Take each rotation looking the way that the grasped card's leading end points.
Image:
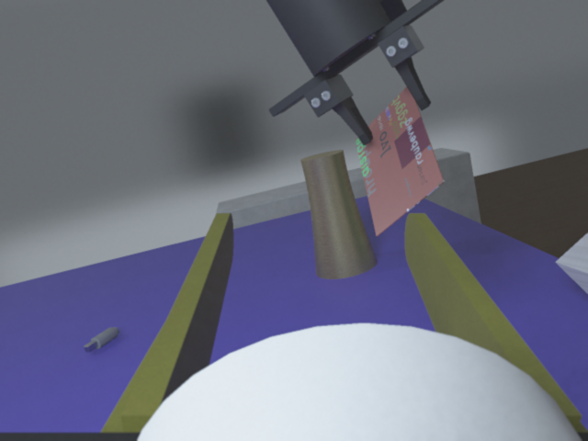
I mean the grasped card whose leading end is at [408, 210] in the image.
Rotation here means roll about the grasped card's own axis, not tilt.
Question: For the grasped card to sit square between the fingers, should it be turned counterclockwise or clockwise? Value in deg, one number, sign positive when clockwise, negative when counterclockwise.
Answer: -17
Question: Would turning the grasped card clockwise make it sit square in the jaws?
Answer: no
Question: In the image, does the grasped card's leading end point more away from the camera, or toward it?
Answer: toward
